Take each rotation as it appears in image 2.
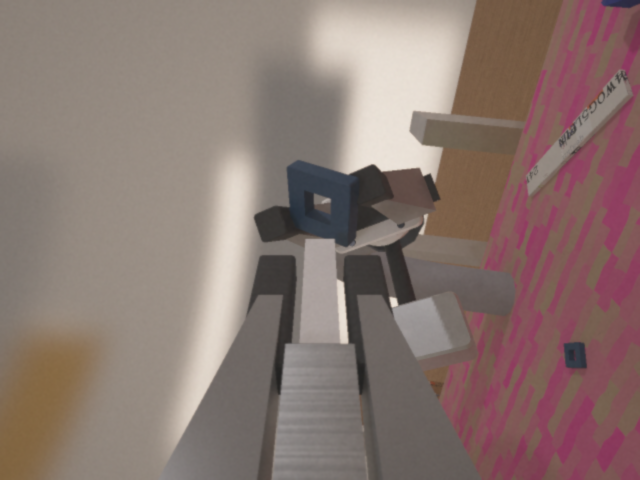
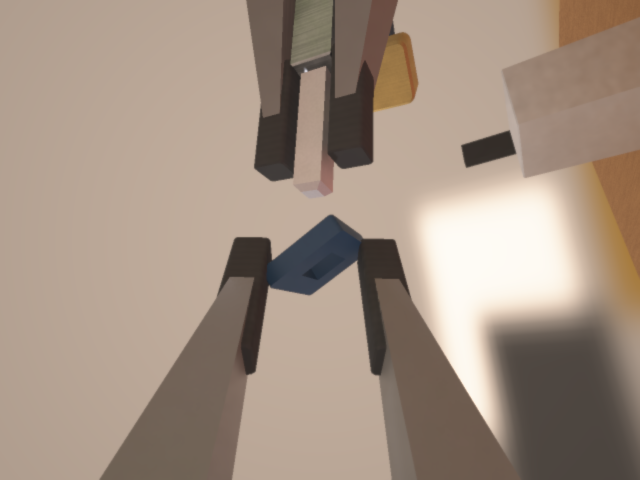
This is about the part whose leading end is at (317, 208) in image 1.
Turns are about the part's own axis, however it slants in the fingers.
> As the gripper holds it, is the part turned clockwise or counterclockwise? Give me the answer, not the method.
Counterclockwise

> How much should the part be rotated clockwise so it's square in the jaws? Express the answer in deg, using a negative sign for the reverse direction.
30
